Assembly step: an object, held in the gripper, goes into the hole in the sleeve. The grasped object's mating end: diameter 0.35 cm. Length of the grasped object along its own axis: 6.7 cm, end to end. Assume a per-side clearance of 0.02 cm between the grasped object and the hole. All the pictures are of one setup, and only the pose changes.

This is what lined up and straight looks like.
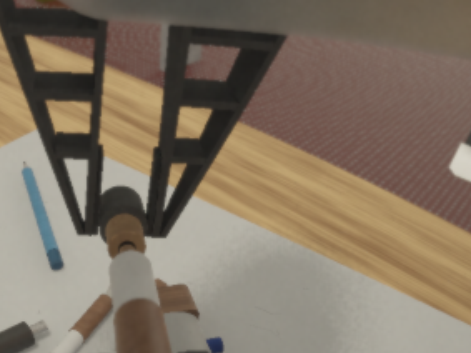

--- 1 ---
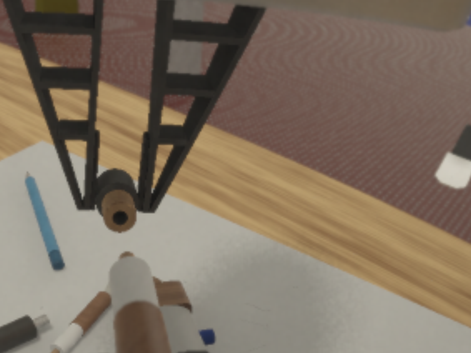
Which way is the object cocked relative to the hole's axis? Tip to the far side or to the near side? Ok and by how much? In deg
0°

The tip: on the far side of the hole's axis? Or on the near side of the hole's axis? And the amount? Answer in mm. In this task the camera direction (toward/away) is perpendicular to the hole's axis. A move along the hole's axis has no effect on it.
0.0 mm

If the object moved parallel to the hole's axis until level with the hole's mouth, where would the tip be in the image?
(119, 218)

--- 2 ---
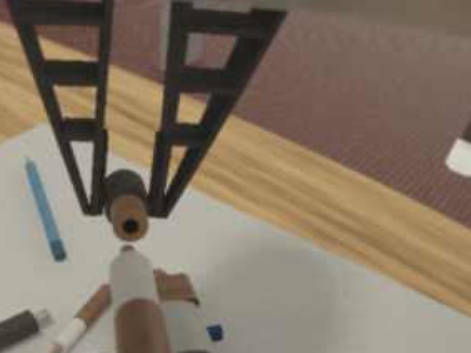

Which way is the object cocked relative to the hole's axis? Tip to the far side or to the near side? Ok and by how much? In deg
0°

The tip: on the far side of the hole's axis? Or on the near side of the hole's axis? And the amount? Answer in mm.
far side, 0.8 mm

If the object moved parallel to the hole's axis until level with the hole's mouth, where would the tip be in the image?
(124, 231)

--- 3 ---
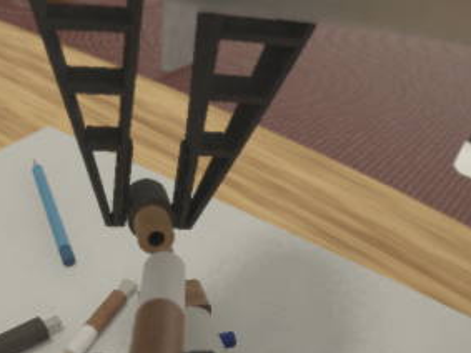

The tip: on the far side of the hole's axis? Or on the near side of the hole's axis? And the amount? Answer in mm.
far side, 0.9 mm

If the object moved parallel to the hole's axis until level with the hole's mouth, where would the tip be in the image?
(162, 240)

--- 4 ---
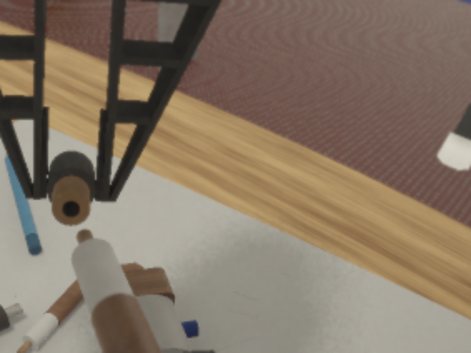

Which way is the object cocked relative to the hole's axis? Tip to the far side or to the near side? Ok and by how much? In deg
near side, 6°

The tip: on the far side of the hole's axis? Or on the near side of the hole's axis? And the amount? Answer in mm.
far side, 3.7 mm

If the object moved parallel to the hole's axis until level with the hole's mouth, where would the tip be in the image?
(83, 224)

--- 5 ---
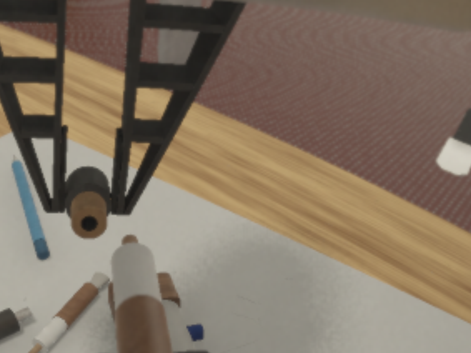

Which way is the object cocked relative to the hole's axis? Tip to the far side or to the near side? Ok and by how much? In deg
near side, 3°

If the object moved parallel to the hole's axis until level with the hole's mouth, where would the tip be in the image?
(126, 221)

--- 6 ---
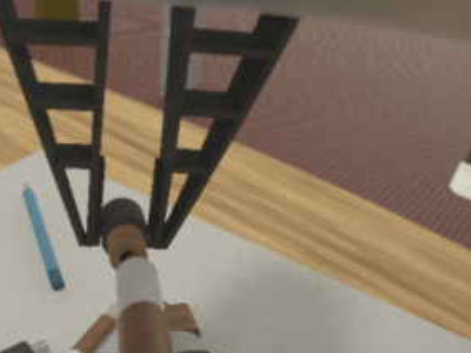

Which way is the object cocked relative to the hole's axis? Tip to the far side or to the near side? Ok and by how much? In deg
far side, 1°

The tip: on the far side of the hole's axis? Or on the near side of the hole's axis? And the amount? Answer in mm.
far side, 0.3 mm

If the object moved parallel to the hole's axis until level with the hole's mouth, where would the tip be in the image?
(134, 258)

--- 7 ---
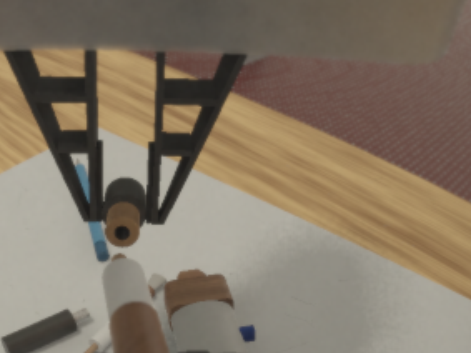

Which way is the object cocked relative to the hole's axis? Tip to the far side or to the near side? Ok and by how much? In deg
far side, 4°

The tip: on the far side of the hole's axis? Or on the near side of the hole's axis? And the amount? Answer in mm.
near side, 1.7 mm

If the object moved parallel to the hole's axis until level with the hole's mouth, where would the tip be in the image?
(122, 226)
